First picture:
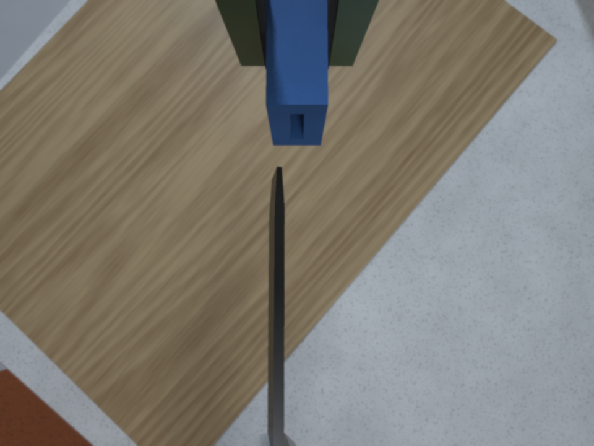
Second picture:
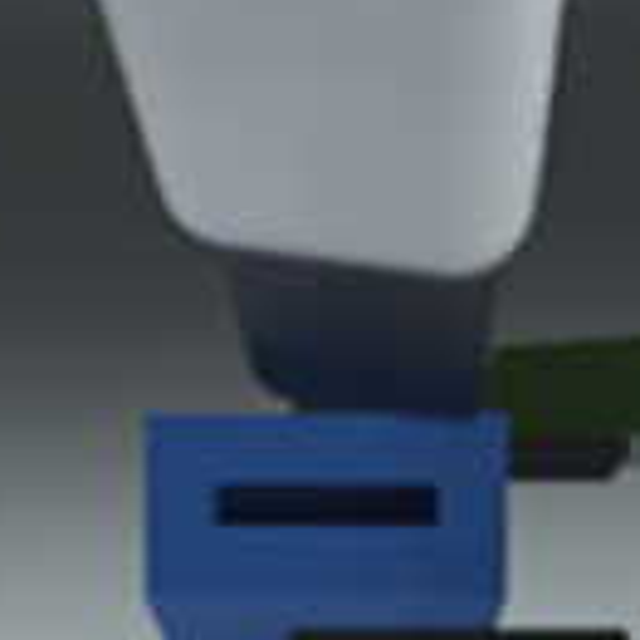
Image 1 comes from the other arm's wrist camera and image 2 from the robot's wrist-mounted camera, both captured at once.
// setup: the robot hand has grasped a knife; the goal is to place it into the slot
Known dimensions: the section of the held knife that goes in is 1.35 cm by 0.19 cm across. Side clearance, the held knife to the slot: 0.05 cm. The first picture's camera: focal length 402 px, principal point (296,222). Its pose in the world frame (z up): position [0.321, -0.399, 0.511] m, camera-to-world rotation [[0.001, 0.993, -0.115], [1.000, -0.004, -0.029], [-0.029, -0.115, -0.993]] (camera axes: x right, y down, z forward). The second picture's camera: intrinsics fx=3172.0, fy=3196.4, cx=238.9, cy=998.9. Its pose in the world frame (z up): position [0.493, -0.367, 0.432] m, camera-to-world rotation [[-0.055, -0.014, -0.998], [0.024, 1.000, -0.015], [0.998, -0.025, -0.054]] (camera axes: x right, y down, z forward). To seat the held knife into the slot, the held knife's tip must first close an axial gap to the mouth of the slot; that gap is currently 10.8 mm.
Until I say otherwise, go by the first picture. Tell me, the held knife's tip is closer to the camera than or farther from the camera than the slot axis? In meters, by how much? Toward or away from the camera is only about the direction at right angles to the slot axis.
Closer, 0.0028 m
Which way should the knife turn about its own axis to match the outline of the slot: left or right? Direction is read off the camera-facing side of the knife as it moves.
Left
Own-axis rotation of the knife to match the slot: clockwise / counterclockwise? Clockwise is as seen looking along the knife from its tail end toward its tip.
Counterclockwise
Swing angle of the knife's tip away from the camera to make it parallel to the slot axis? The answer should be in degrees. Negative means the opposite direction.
2
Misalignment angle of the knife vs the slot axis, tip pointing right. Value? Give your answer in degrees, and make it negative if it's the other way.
0
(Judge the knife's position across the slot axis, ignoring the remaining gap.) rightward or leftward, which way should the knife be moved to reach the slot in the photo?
rightward
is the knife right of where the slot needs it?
no
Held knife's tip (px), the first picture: (276,173)
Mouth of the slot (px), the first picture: (297,127)
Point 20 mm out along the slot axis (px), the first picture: (297,220)
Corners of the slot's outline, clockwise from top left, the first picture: (289,114), (304,114), (303,139), (290,139)
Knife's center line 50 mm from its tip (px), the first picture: (275,431)
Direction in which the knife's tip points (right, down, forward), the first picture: [0.00, -0.99, 0.11]
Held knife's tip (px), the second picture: (373,404)
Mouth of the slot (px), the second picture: (326,504)
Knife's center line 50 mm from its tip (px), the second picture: (352,177)
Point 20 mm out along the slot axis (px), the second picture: (324,445)
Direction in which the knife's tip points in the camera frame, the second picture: [0.06, 0.01, 1.00]
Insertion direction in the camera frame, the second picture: [0.03, 0.01, 1.00]
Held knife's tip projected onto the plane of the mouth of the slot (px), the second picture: (371,438)
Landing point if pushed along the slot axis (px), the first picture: (276,122)
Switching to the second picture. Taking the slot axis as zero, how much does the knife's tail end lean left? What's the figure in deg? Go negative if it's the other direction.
2
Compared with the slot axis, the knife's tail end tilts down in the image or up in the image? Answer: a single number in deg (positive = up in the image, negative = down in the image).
0
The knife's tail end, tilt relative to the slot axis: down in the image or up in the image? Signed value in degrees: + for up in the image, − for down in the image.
0
